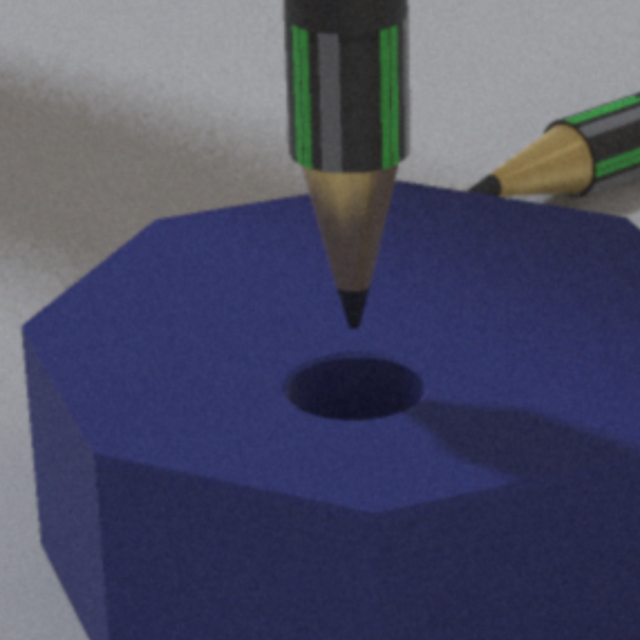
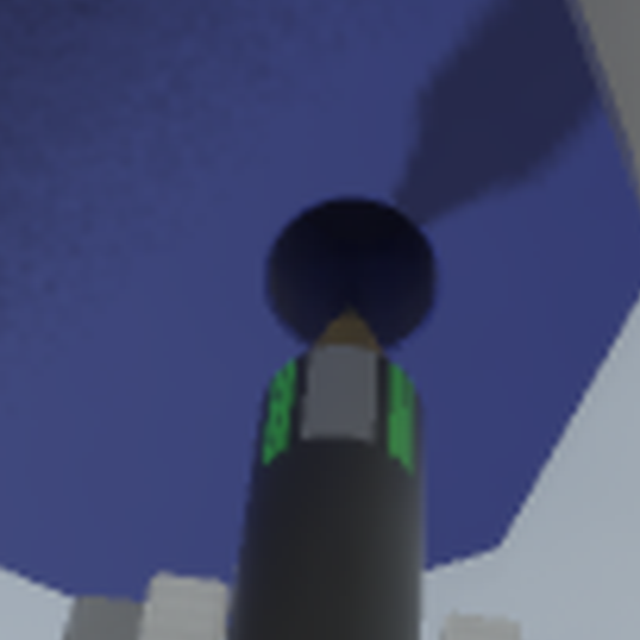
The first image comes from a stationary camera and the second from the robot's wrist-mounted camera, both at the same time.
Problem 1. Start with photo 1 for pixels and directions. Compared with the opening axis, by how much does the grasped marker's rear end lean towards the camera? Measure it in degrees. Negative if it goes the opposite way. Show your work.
Leading end at [354, 326]
30 mm back along its center line: [348, 91]
If it were straight, that would be at [348, 91]
The difference has a component of 0.0 px further from the camera
At about 3.2 px/mm, that's 0.0 / 3.2 = 0.0 mm
Its rear end leans asin(0.0 / 30) = 0° that way
Answer: 0
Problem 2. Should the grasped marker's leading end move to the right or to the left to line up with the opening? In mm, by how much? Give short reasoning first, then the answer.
Leading end at [354, 326], opening at [355, 385]
Gap along the axis ≈ 8.0 mm
Pushed straight in, it lands at [355, 385]
Its miss has a component of 0.0 px to the left
Scale that way ≈ 8.3 px/mm
Offset = 0.0 / 8.3 = 0.0 mm
Answer: 0.0 mm
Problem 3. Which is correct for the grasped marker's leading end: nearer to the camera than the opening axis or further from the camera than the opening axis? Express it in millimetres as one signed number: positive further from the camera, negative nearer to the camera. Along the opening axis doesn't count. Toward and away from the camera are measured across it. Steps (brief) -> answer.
Photo 1: leading end at [354, 326], opening at [355, 385]
Photo 2: leading end at [350, 312], opening at [352, 279]
Let g be the gap along the axis, d the offset away from photo 1's camera, and s the offset to the right in photo 1
s ≈ 0.0 mm
In photo 1 it looks 7.0 mm out along the axis: 0.88 g + 0.47 d = 7.0
In photo 2 it looks 0.0 mm across the axis (right is positive): -1.0 d - 0.08 s = 0.0
Solving: g = 8.0 mm, d = 0.0 mm
Answer: 0.0
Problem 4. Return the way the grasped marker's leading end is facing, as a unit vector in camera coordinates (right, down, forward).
[0.00, 0.90, 0.44]
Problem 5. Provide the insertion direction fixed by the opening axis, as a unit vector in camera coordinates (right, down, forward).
[0.00, 0.90, 0.44]
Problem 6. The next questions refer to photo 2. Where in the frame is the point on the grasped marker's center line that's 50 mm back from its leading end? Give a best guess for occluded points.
[328, 582]
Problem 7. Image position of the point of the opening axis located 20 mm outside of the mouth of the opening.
[346, 366]
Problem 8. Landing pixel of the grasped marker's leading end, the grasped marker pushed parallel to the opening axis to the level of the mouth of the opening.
[352, 279]
